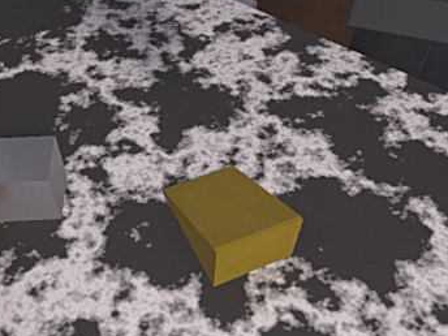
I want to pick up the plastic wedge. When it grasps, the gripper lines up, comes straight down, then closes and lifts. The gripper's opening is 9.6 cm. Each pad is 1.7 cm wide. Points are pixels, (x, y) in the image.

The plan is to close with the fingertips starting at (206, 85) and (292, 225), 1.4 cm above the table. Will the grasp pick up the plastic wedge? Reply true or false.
false
